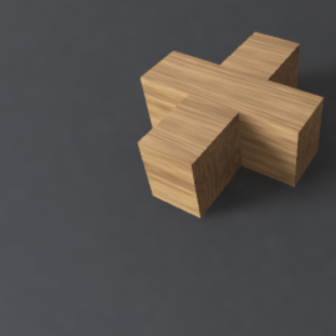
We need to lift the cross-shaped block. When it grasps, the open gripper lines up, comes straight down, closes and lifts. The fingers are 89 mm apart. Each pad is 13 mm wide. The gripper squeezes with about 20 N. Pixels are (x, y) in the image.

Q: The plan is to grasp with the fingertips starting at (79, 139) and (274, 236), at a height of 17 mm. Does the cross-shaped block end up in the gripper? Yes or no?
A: Yes
